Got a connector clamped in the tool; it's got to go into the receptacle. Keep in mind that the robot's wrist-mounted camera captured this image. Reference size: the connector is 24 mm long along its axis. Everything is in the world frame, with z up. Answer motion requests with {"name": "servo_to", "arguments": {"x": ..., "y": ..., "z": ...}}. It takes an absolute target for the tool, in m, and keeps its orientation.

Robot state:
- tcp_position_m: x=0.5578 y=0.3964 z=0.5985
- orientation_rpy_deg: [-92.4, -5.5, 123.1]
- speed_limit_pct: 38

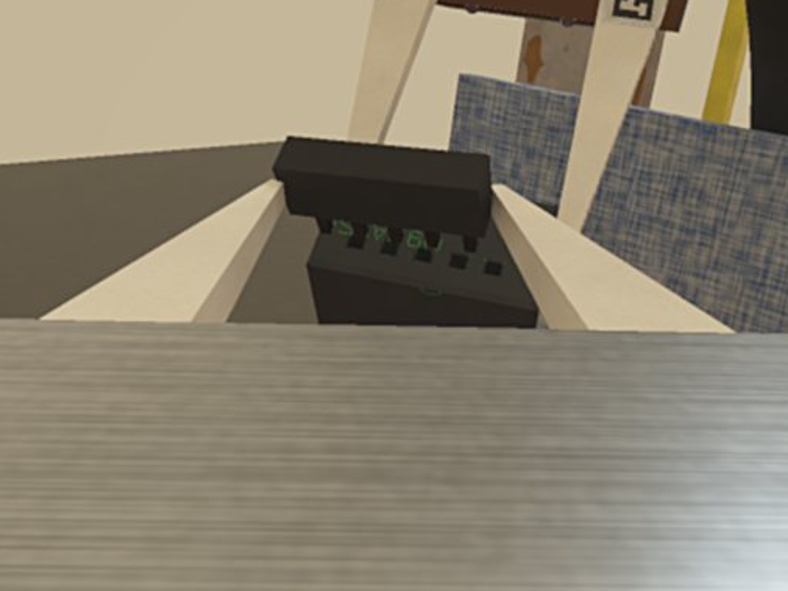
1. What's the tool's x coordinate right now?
0.5578
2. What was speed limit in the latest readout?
38%
